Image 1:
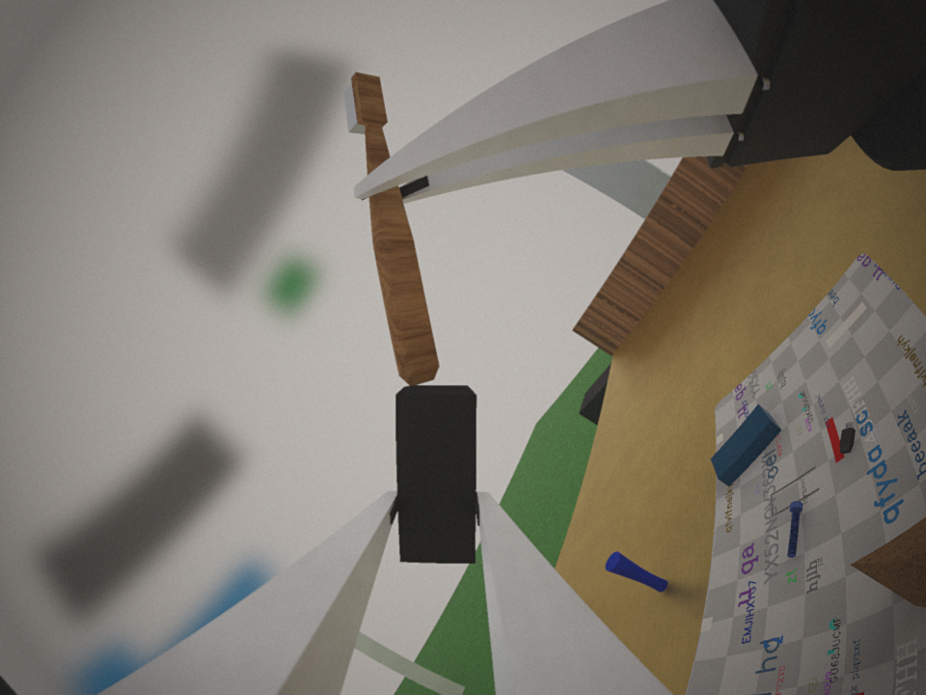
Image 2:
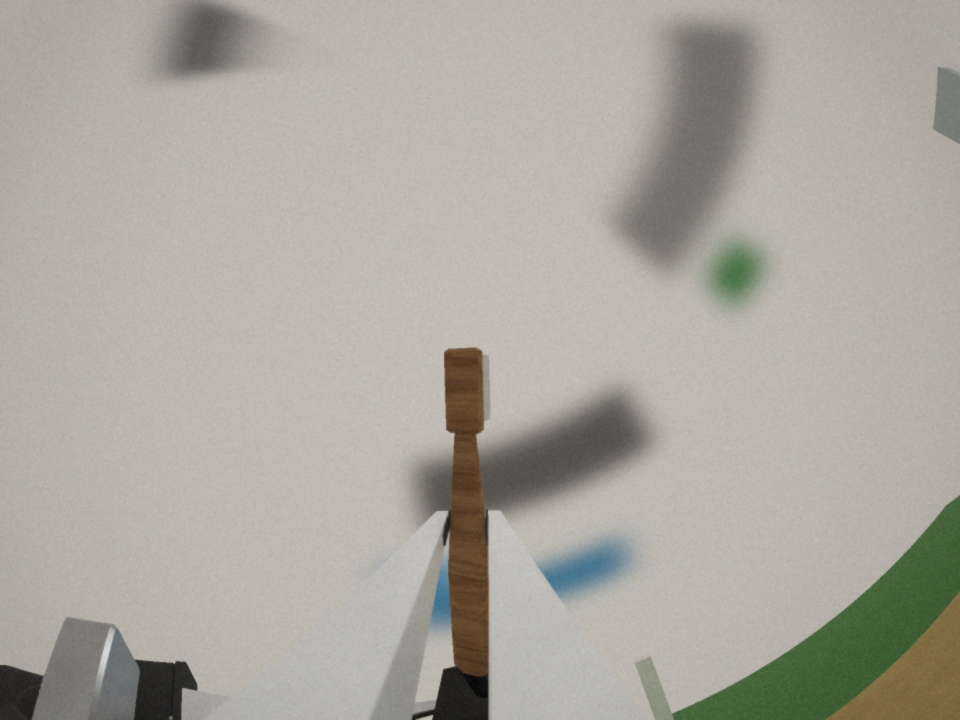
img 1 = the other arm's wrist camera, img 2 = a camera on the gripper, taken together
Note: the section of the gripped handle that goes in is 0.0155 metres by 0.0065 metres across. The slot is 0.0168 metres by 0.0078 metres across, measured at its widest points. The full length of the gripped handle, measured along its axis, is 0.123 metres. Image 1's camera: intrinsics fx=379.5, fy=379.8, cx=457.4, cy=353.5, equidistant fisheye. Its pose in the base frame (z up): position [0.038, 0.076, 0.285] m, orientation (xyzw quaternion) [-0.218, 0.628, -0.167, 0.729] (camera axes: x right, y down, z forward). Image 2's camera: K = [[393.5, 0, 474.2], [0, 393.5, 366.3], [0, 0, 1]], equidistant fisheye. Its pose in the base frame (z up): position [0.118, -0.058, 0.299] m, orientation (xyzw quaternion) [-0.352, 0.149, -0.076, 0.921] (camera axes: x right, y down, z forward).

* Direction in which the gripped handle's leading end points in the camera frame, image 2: [0.03, 1.00, 0.00]
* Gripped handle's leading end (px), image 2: (473, 671)
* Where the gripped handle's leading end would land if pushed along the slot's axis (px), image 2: (473, 673)
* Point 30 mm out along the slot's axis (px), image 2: (492, 632)
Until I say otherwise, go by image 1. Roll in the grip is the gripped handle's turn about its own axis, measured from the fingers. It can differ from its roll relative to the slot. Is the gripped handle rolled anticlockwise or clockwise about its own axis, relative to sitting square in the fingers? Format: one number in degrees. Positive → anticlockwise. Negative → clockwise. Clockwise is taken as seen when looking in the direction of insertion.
-20
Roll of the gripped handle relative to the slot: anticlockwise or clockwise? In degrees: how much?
Anticlockwise, 40 deg
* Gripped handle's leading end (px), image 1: (422, 382)
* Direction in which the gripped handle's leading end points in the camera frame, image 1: [0.20, 0.98, 0.06]
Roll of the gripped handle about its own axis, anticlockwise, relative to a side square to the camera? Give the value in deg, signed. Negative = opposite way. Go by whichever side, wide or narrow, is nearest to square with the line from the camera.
34
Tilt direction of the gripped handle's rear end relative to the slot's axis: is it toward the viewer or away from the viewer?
Toward
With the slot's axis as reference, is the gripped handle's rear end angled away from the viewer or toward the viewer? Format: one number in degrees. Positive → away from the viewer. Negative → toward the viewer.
-5
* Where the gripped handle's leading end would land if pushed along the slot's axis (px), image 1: (422, 386)
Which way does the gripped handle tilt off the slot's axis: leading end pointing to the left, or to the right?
Right
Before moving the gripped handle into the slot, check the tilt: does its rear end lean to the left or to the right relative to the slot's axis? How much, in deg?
Left, 12 deg
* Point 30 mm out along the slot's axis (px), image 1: (436, 297)
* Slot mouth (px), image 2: (477, 681)
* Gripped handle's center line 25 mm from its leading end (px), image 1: (406, 309)
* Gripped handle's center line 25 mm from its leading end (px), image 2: (471, 625)
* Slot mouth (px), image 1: (435, 386)
